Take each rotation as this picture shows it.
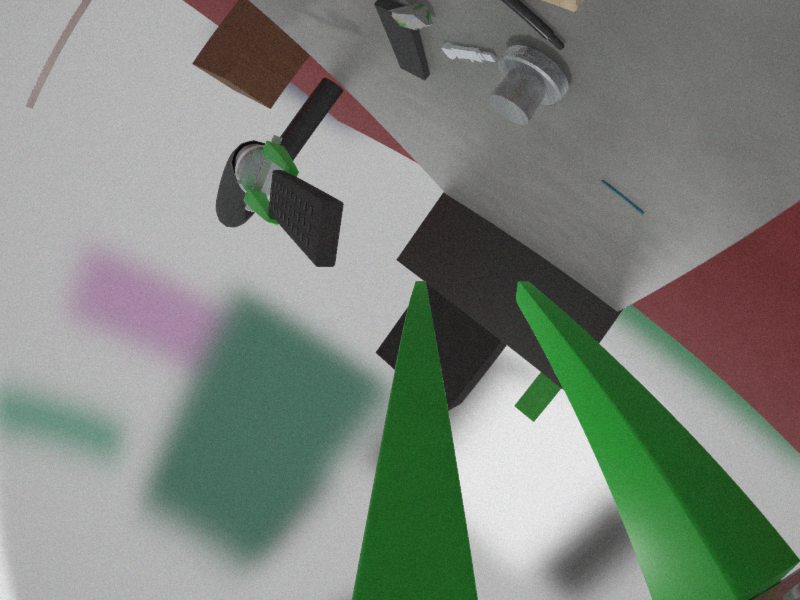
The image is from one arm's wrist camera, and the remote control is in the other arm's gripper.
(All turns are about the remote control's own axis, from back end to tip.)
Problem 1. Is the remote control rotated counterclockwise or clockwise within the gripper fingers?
counterclockwise
